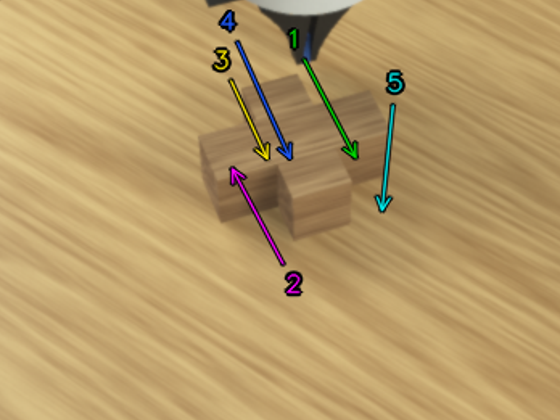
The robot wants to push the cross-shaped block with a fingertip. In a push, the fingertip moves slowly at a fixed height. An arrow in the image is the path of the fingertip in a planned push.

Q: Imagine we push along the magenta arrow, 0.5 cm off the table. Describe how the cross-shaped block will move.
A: It slides, and turns clockwise by about 45° (seen from above).

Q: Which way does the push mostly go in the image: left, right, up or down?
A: up

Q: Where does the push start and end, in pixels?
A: From [283, 263] to [232, 169]
